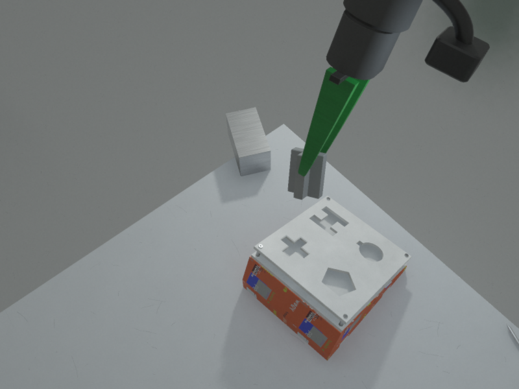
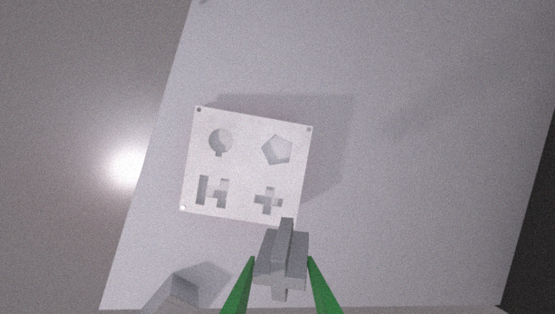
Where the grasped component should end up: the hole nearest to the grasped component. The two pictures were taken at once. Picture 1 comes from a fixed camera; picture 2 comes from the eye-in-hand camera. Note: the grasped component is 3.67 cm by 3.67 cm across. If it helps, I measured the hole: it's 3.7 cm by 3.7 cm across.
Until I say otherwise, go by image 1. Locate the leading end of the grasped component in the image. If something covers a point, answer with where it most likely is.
(304, 193)
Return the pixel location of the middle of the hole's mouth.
(295, 246)
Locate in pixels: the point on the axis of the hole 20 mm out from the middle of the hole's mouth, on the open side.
(299, 235)
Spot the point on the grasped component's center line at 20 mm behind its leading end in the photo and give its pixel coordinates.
(306, 176)
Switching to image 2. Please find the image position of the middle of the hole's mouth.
(268, 200)
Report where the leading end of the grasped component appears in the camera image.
(287, 234)
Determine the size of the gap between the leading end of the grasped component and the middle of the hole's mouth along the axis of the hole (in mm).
95.1 mm
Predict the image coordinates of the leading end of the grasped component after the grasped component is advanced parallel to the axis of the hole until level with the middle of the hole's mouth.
(282, 205)
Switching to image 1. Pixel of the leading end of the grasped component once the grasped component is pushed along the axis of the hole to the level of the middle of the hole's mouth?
(283, 251)
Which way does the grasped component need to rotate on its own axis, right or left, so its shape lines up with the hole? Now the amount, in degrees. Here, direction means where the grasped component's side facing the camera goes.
Left, 10°
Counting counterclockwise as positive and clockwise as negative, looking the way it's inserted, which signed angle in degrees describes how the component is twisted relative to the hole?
10°
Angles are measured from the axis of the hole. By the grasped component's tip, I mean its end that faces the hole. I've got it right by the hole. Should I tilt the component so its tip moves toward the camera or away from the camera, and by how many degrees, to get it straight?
Tip away from the camera, 17°
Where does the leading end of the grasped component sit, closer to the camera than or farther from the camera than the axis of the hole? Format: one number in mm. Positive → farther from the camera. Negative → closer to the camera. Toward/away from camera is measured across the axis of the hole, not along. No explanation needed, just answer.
-15.5
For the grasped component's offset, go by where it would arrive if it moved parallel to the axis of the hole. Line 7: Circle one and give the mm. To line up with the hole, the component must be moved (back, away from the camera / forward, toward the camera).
Back, away from the camera, 15.5 mm
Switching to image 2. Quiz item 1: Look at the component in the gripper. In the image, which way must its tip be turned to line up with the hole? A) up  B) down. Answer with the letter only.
B
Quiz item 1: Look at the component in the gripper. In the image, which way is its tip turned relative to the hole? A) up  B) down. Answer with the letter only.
A
